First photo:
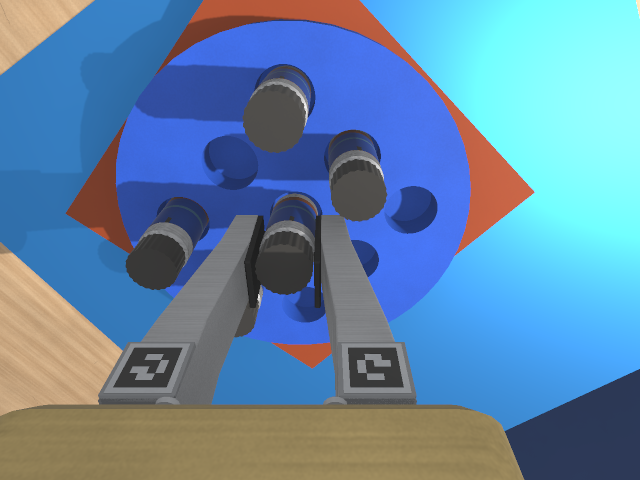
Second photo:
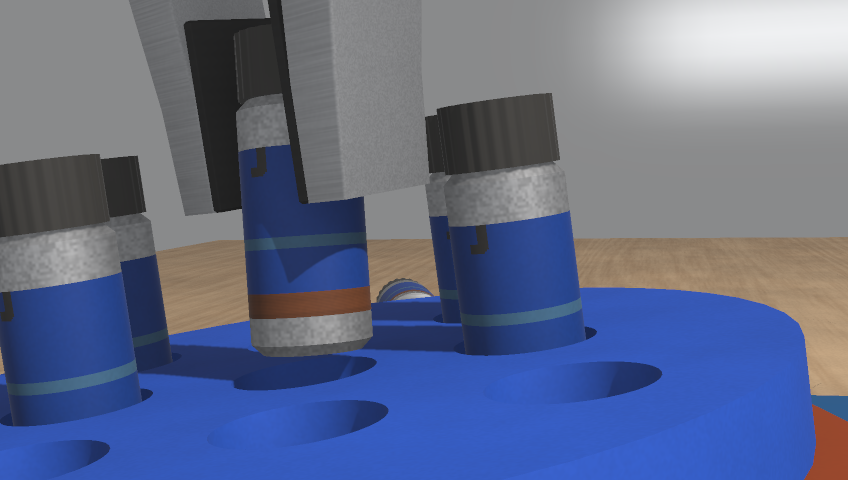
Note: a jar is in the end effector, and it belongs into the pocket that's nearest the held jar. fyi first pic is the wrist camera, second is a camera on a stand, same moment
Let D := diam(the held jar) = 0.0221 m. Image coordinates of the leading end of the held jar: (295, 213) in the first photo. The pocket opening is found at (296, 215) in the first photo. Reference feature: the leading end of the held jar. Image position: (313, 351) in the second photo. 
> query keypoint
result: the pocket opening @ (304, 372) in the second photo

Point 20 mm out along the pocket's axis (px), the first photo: (293, 235)
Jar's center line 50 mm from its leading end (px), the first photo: (286, 260)
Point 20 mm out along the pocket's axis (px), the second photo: (288, 263)
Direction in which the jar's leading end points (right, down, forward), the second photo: [0.07, 1.00, 0.00]
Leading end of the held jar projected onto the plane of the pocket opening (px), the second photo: (315, 369)
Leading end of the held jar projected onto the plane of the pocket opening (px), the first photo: (296, 210)

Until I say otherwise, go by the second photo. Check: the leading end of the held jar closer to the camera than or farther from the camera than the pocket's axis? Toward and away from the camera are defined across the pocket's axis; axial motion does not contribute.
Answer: Farther

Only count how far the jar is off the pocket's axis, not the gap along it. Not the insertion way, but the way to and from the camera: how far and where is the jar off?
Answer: 2 mm too far from the camera

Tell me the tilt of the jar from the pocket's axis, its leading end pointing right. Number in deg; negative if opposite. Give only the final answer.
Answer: -4

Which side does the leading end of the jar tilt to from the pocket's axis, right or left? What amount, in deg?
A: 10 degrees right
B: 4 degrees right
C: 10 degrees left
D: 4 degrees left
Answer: D

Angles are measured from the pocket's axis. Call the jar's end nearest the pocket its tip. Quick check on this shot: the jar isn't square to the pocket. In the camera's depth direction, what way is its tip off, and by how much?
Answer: Toward the camera, 4°
